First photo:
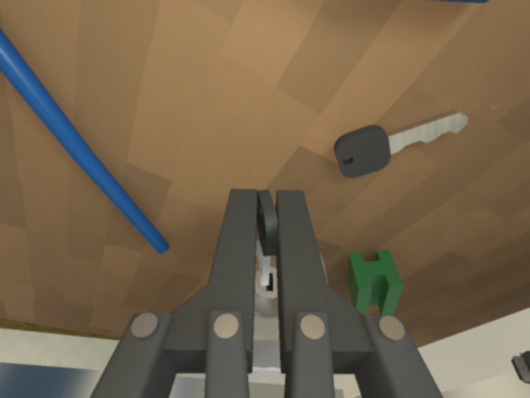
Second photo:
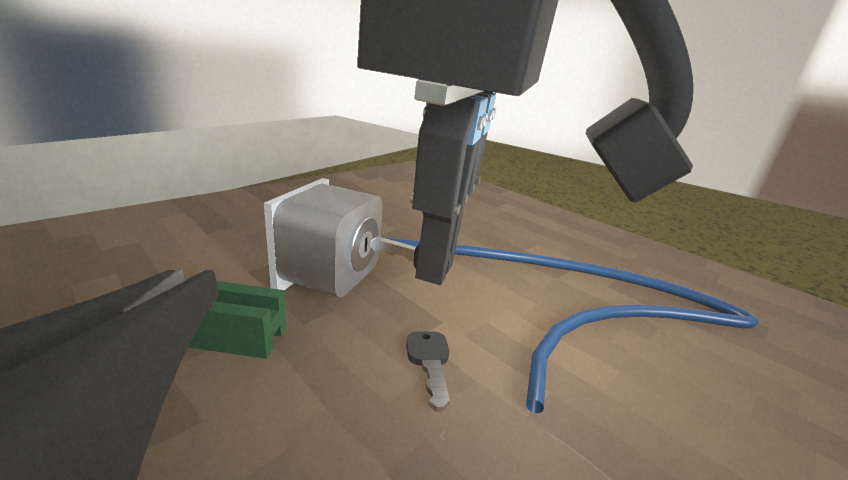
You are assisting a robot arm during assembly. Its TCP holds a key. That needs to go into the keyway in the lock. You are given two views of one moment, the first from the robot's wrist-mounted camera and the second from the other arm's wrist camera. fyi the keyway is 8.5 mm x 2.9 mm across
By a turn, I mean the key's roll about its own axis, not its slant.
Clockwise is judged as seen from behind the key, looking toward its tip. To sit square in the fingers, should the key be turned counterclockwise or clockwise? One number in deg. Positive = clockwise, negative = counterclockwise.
10.5
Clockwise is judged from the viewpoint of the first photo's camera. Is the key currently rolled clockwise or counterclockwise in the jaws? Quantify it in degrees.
Counterclockwise, 10.5°
